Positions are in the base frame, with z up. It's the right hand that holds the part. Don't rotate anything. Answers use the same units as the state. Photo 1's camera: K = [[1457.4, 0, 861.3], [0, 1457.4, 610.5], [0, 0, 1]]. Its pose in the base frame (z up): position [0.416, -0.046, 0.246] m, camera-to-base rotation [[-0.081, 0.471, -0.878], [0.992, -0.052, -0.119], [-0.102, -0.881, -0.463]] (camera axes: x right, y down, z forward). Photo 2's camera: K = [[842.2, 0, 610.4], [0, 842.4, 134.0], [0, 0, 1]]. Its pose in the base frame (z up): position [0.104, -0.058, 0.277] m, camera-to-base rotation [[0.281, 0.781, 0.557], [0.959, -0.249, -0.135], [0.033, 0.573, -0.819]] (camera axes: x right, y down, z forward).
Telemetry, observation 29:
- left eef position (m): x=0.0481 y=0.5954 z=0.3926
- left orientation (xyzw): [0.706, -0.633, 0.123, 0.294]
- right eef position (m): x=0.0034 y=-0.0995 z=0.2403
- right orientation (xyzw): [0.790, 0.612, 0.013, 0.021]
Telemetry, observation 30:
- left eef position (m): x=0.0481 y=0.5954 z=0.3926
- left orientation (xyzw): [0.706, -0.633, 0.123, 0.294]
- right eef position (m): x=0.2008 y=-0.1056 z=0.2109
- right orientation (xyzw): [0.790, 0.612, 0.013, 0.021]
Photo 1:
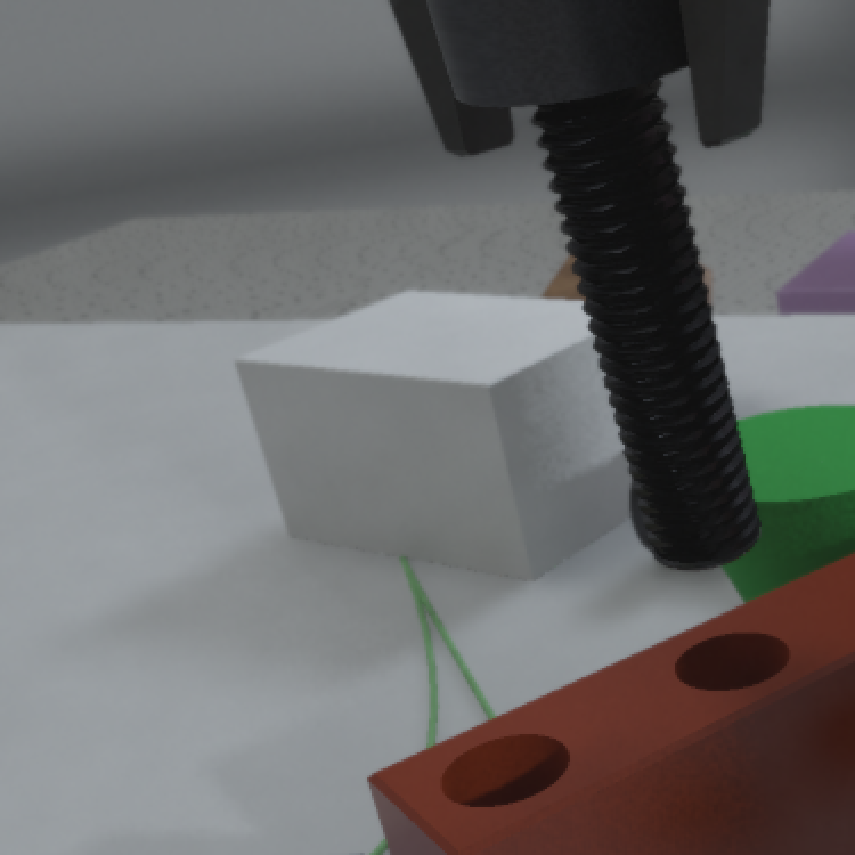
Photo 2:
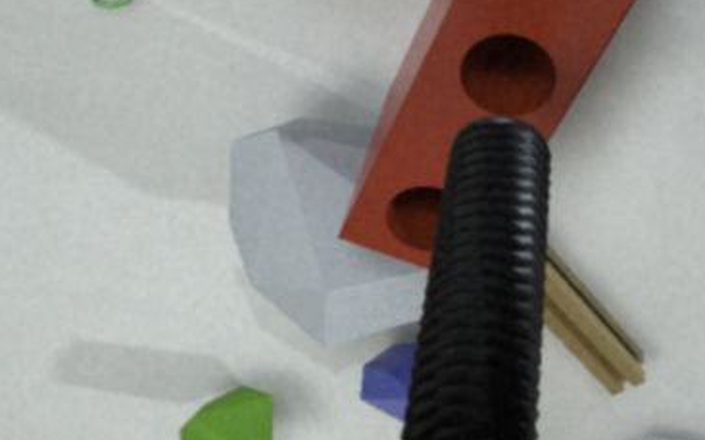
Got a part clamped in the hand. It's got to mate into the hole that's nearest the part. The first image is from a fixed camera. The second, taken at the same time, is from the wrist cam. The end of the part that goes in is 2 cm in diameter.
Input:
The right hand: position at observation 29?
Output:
x=0.0034 y=-0.0995 z=0.2403
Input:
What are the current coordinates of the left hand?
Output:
x=0.0481 y=0.5954 z=0.3926
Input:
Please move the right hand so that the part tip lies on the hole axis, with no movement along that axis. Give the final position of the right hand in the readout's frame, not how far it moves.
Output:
x=0.1987 y=-0.1051 z=0.2109
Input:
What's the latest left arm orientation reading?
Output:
[0.706, -0.633, 0.123, 0.294]
